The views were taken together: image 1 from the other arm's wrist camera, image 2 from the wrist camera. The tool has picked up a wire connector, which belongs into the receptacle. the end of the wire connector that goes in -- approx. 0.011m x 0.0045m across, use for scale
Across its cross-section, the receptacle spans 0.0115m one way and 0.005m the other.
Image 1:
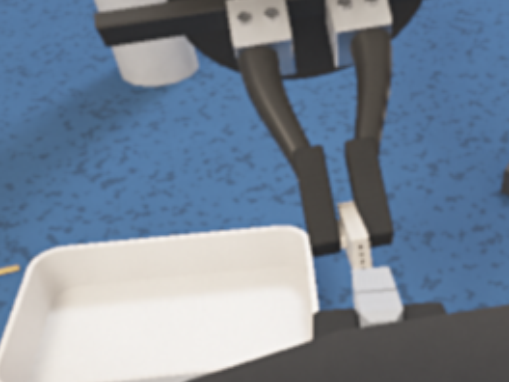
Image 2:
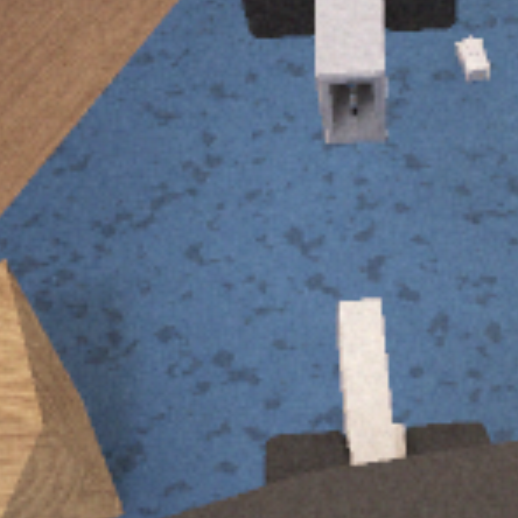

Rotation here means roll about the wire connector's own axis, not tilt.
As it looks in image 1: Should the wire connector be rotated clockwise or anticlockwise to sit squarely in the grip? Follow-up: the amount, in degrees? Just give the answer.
0°
